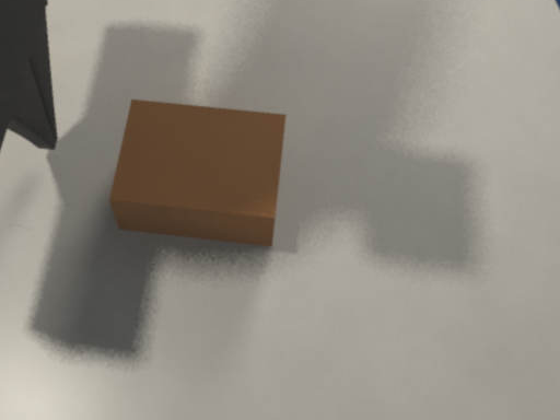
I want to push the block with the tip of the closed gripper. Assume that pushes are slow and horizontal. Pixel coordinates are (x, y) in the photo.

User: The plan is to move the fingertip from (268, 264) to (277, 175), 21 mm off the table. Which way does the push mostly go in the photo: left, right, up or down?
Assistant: up

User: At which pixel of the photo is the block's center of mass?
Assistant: (201, 172)

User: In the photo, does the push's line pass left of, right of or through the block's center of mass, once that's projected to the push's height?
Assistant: Right of it

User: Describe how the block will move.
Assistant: It slides, and turns counterclockwise by about 30° (seen from above).
